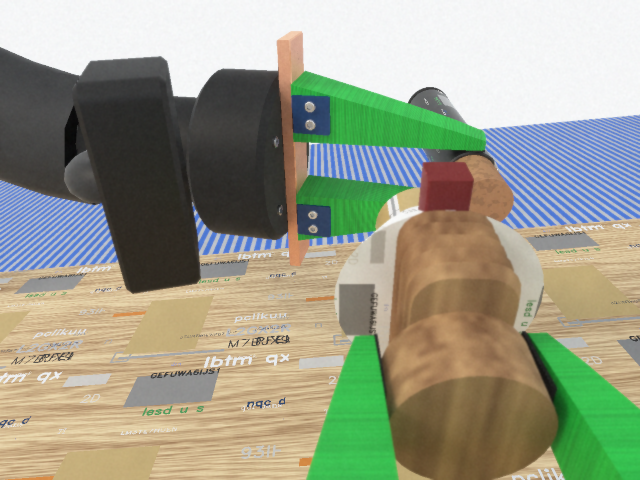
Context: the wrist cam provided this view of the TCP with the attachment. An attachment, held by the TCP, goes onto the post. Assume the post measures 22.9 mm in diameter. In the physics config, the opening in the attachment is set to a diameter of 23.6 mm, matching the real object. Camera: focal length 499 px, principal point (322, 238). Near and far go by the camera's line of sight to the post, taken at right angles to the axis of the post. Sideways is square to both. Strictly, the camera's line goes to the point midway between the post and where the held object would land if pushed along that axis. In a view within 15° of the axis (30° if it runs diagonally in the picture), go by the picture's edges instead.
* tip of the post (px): (485, 204)
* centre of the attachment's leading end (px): (418, 225)
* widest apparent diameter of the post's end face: 59 px
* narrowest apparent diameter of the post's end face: 47 px
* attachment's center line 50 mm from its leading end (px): (442, 322)
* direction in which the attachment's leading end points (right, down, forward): [0.03, -0.54, 0.84]
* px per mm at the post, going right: 2.6
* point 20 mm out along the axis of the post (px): (500, 230)
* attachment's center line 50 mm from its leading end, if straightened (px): (450, 321)

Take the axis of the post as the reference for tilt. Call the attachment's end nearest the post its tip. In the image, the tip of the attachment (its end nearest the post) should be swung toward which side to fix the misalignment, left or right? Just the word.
left

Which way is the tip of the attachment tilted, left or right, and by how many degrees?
Right, 2 degrees

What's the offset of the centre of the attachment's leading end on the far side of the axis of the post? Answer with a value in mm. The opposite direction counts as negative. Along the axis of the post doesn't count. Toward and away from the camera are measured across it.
-21.9

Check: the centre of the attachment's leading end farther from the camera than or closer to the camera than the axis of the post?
closer

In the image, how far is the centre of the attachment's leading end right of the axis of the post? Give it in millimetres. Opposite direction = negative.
-25.2
